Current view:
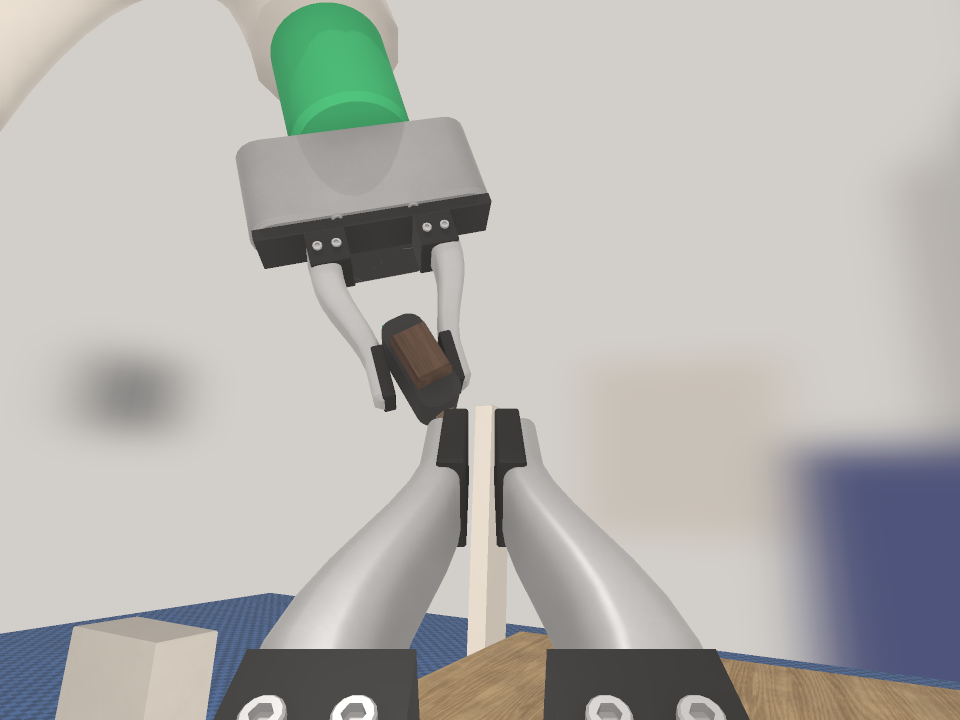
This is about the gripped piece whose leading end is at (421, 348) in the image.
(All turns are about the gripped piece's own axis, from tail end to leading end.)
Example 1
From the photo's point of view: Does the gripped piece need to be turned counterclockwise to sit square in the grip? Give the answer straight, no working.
No
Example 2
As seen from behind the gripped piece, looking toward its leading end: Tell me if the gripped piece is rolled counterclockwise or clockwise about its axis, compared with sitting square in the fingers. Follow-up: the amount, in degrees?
Clockwise, 14 degrees
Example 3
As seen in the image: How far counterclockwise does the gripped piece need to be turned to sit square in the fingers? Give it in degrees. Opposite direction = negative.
-14
